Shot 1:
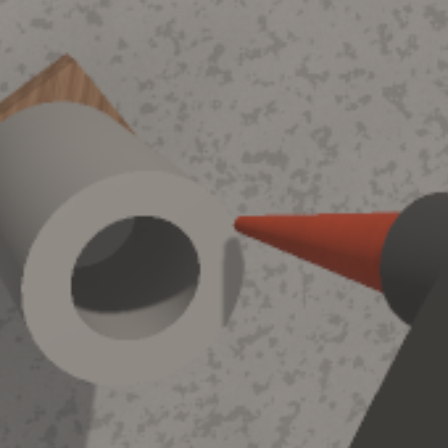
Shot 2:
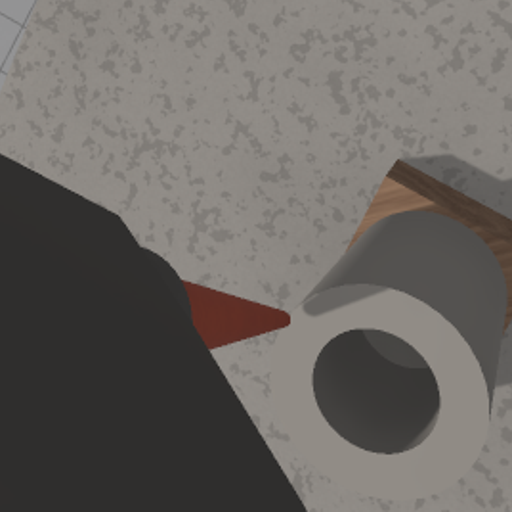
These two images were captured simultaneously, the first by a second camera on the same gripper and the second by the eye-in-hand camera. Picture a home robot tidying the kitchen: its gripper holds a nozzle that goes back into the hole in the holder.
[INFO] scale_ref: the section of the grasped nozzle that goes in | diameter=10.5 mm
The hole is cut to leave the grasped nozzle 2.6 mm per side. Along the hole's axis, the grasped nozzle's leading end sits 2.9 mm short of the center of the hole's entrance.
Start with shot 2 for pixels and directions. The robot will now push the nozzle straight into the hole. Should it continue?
No. Swing the nozzle's tail end 10° to the right and 12° toward the bottom of the picture, pivoting on its tip. Move the nozzle 11 mm to the right and 8 mm toward the bottom of the picture. Then slide it straight in.
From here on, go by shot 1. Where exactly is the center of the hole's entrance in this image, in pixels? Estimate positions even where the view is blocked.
[136, 278]
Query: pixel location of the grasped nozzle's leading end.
[241, 224]
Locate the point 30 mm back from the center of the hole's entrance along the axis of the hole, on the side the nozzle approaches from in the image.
[192, 342]
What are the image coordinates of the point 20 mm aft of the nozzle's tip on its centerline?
[326, 240]
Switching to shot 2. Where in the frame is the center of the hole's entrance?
[374, 390]
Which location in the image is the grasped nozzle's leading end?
[283, 319]
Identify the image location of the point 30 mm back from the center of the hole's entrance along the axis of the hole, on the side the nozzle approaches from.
[335, 472]
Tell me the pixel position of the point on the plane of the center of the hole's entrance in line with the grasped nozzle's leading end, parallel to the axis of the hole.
[287, 314]
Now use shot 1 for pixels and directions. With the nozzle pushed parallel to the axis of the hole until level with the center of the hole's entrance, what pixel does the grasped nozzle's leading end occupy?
[235, 219]
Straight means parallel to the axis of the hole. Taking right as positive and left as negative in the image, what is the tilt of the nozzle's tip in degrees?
-15°
